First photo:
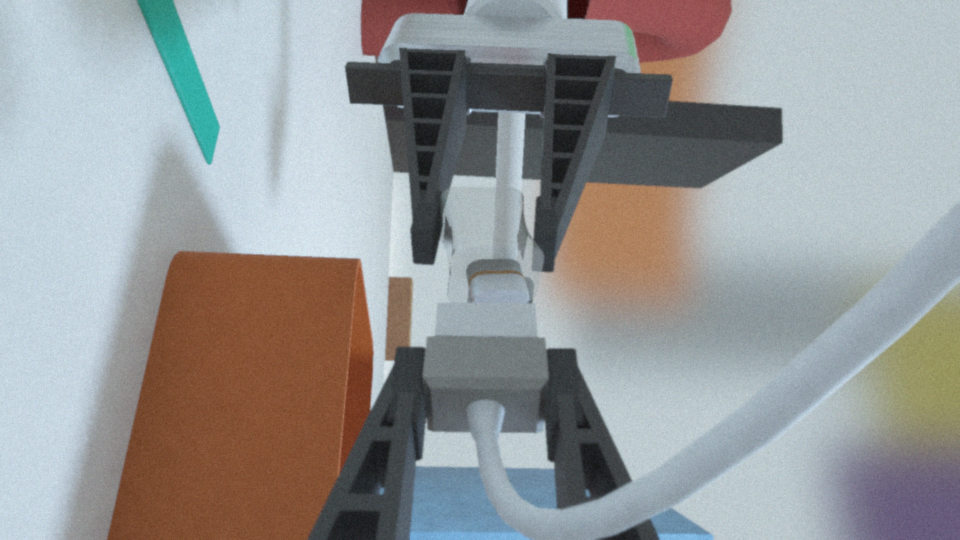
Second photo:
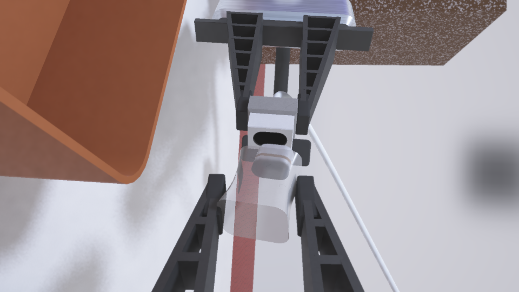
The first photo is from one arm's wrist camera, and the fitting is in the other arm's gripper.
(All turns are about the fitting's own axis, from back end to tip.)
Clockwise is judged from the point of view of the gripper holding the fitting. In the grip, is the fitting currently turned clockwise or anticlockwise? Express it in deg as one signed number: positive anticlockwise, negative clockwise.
6
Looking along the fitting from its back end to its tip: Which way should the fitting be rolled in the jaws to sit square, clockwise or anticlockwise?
clockwise
